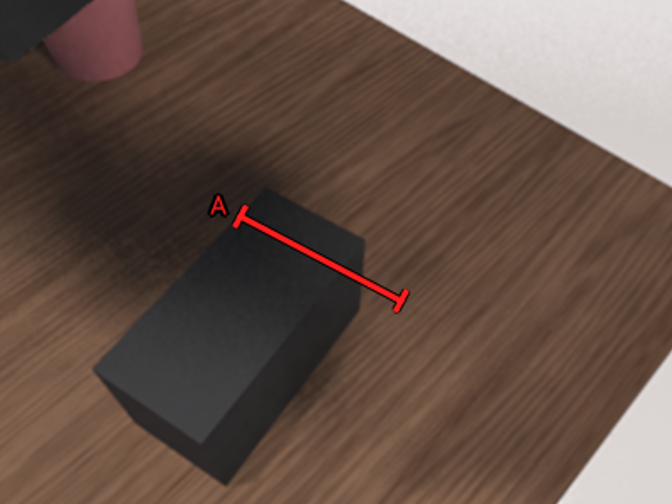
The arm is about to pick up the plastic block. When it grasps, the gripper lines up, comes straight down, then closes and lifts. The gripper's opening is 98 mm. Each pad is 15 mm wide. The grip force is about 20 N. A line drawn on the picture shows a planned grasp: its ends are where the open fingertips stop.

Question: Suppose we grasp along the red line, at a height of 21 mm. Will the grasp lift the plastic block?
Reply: Yes.
